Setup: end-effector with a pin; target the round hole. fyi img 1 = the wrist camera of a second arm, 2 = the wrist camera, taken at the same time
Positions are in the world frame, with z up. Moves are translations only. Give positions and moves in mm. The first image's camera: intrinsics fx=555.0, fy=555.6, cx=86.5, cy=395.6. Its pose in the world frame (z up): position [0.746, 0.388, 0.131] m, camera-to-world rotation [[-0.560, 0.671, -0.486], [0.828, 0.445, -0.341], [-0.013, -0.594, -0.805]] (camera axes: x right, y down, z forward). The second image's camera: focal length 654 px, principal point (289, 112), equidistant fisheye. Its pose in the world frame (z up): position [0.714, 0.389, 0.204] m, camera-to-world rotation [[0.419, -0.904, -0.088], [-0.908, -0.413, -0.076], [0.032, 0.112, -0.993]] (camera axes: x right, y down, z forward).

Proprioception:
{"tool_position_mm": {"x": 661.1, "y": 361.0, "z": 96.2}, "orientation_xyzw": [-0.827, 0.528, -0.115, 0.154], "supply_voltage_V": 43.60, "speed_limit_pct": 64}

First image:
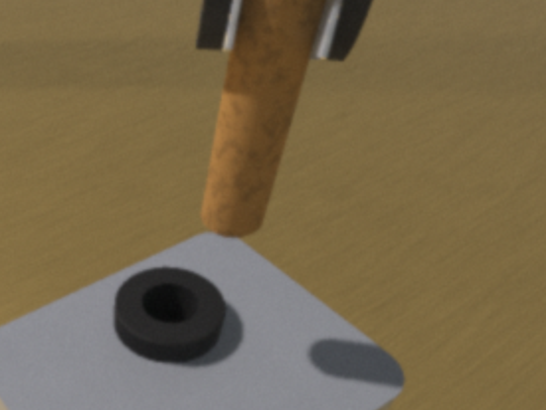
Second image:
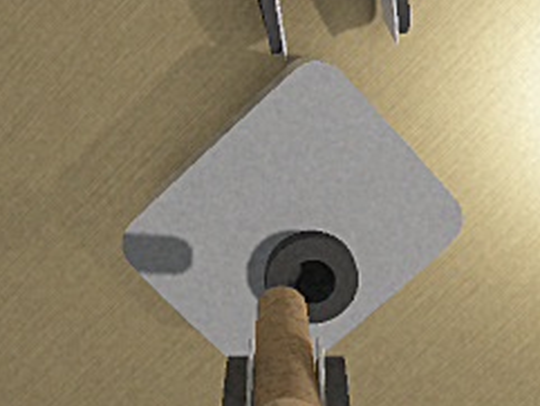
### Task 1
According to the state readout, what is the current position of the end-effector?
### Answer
{"x": 661.1, "y": 361.0, "z": 96.2}

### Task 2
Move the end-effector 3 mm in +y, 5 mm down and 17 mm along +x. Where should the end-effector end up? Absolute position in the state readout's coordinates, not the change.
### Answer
{"x": 678.1, "y": 364.0, "z": 91.2}

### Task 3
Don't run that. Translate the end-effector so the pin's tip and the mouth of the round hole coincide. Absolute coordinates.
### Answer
{"x": 661.3, "y": 351.7, "z": 71.8}
